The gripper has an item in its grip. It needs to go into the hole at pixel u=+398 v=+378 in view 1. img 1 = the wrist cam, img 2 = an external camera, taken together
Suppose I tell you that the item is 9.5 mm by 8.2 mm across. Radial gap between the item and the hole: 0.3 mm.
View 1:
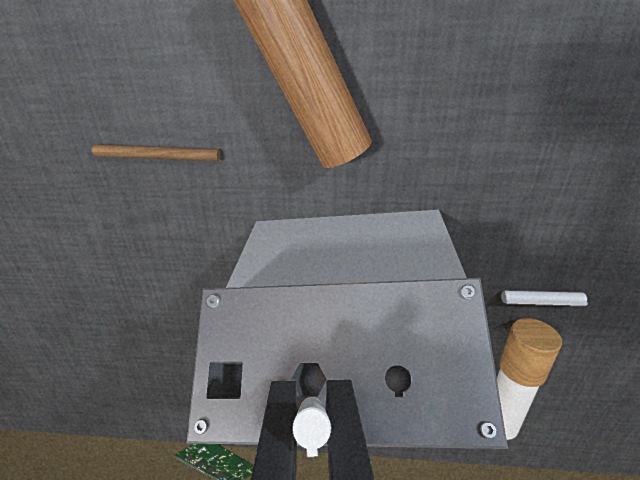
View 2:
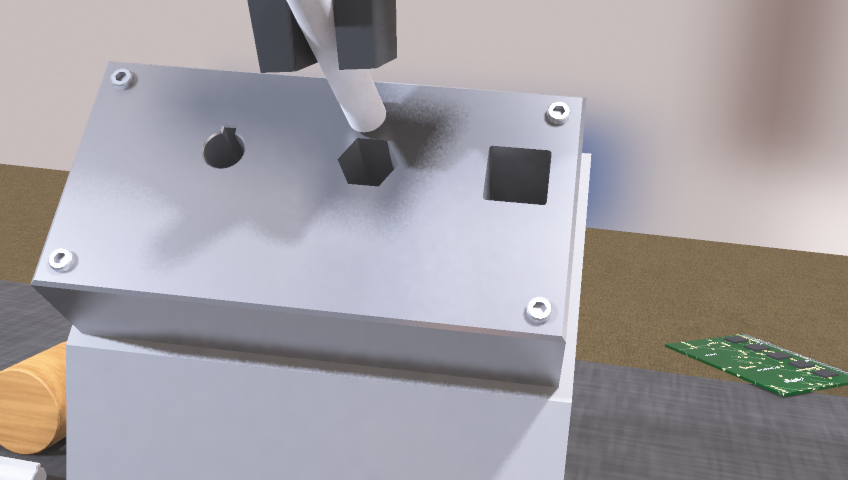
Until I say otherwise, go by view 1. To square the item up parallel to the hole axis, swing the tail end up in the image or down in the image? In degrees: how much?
up, 1°
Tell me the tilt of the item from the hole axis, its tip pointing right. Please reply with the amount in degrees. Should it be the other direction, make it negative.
-9
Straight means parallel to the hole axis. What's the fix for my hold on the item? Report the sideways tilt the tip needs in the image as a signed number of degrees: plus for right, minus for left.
9°
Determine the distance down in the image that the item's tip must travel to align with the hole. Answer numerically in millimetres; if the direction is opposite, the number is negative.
-9.9
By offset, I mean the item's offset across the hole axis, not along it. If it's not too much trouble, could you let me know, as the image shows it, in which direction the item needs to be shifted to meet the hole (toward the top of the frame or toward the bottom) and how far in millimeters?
Toward the top of the frame, 9.9 mm
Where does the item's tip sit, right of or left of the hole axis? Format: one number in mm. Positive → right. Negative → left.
-29.8
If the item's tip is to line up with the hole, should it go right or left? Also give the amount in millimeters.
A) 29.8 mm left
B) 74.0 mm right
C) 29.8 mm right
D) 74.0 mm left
C
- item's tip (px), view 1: x=311, y=409
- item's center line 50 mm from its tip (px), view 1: x=311, y=428
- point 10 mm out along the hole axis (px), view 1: x=399, y=378
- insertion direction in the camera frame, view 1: [0.14, 0.35, 0.93]
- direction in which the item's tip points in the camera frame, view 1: [-0.02, 0.34, 0.94]
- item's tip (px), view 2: x=367, y=117
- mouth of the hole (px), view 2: x=223, y=149
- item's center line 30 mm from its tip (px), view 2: x=323, y=23
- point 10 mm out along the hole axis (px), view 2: x=211, y=123
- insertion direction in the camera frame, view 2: [0.07, 0.45, 0.89]
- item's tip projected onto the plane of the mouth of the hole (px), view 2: x=369, y=122
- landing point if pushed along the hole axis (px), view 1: x=312, y=409
